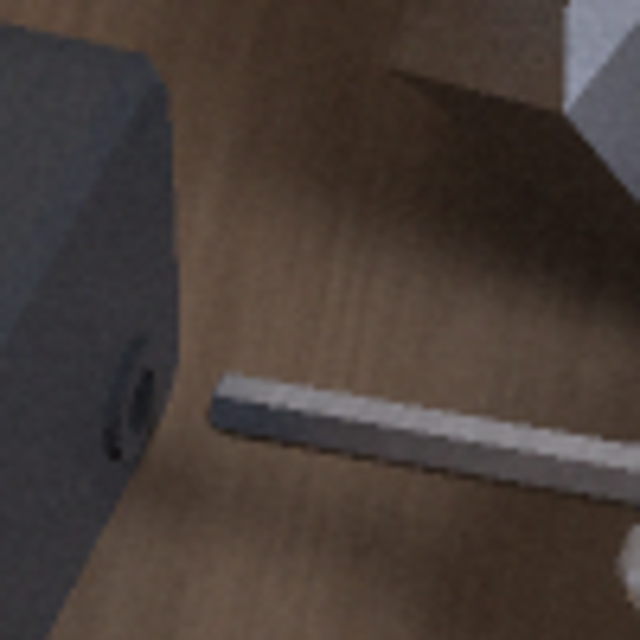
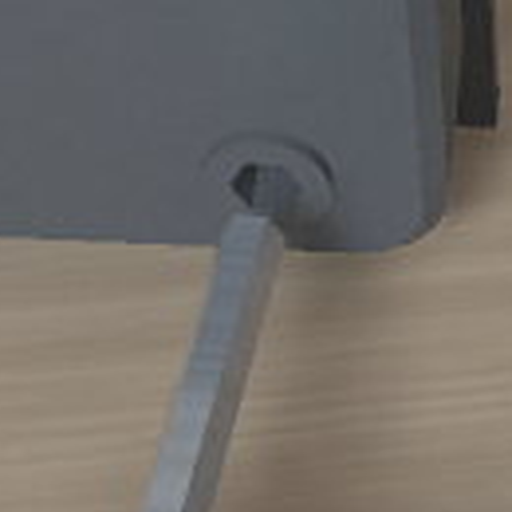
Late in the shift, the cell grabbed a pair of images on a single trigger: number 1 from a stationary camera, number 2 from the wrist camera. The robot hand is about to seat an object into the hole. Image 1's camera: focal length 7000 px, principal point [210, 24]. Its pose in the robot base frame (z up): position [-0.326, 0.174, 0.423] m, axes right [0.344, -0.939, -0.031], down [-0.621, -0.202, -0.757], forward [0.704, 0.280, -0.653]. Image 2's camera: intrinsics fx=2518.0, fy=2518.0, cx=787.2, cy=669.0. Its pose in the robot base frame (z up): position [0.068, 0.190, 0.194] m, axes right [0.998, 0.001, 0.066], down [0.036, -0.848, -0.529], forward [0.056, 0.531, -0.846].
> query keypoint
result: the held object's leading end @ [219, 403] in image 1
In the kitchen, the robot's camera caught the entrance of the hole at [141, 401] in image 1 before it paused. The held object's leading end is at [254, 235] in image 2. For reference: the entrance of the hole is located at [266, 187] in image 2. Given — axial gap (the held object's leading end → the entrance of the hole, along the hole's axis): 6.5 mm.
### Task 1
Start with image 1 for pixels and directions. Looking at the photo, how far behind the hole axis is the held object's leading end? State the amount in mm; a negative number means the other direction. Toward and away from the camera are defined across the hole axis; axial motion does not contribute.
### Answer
-1.3
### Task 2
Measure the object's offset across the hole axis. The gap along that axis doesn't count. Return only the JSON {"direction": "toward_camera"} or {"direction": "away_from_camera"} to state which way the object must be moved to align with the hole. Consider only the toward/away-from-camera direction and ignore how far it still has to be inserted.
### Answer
{"direction": "away_from_camera"}
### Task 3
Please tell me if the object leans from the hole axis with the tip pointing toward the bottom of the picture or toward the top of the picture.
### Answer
Down
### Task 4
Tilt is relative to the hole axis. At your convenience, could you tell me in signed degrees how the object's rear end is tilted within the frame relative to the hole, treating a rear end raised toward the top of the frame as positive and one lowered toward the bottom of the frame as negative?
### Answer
+2.6°
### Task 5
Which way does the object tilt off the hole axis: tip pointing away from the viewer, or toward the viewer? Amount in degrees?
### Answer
Away, 8.1 deg
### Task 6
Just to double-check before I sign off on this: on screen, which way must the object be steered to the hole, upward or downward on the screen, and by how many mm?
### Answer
Downward, 1.2 mm
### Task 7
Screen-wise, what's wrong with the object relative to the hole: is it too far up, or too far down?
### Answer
It's too far up on the screen.
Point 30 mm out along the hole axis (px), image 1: [508, 486]
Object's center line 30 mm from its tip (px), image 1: [577, 467]
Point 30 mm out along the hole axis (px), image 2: [220, 500]
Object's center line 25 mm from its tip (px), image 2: [185, 471]
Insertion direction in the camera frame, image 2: [0.00, -0.85, 0.53]
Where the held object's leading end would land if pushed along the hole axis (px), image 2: [263, 171]
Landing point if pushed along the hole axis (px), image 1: [140, 385]
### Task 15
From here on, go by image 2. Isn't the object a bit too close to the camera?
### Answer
Yes
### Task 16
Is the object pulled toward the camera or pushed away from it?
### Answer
pulled
